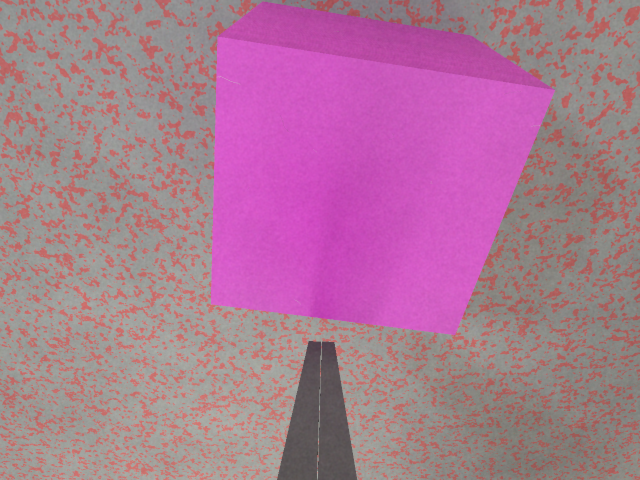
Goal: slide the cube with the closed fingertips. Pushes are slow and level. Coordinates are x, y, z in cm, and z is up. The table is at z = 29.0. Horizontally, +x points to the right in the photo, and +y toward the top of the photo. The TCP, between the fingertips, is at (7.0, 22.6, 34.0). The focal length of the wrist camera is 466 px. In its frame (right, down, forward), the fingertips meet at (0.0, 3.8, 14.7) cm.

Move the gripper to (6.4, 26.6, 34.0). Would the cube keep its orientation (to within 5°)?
No.

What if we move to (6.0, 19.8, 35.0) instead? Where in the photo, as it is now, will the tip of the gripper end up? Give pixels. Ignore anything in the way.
(289, 441)

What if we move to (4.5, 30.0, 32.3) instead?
(228, 107)

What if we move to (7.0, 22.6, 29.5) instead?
(323, 273)

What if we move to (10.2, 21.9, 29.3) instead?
(401, 285)
